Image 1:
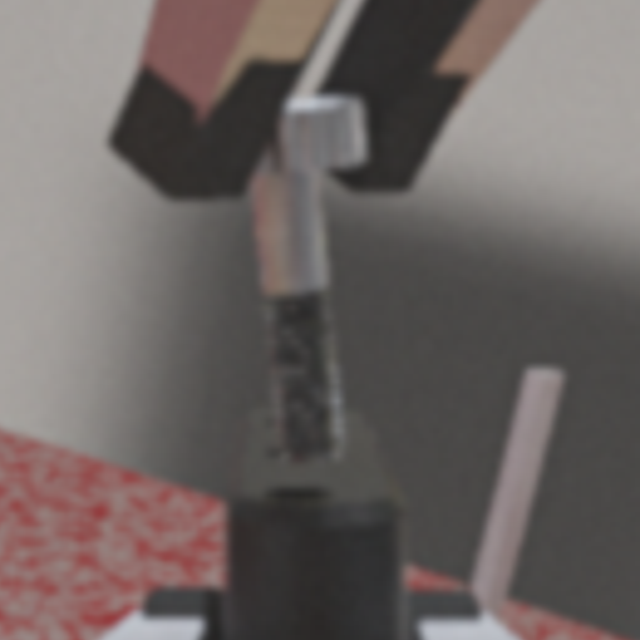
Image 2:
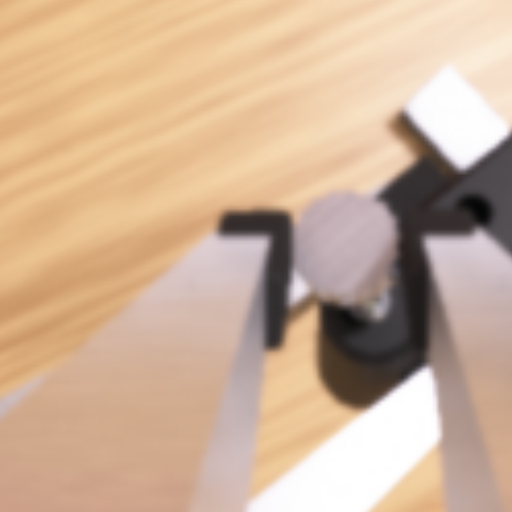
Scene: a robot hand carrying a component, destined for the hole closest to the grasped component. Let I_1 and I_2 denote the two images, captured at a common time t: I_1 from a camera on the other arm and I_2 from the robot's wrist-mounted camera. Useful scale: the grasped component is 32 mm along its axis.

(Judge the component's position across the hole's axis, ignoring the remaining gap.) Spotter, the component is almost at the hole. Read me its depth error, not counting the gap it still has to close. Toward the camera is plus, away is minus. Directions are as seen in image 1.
-1.0 mm

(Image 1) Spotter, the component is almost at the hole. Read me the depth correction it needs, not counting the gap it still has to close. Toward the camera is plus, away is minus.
+1.0 mm

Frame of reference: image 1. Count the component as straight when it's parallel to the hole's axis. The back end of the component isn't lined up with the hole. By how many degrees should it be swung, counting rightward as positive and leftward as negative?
+5.4°

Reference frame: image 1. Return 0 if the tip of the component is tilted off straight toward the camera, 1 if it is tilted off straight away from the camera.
1

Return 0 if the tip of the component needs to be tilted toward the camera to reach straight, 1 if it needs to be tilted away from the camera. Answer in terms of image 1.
0

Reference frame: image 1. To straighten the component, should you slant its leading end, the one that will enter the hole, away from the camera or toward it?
toward

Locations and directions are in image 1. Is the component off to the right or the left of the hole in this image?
The right
